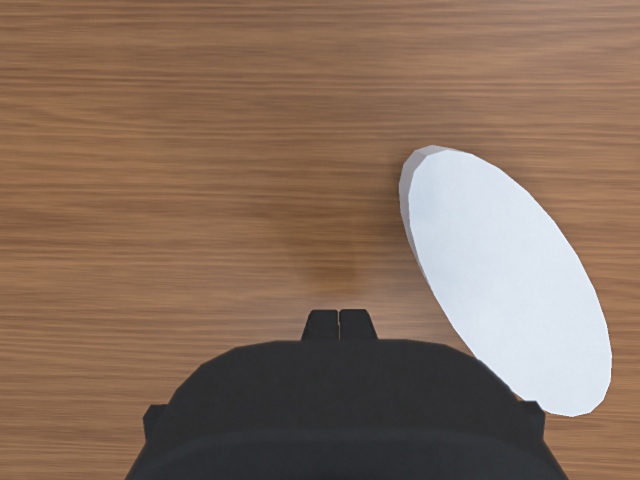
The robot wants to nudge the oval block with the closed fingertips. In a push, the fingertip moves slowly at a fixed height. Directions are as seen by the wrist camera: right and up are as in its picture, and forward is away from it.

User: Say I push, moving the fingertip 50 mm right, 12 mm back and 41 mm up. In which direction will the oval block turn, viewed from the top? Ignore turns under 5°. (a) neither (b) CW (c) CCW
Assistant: b

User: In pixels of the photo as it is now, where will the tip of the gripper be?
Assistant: (492, 208)
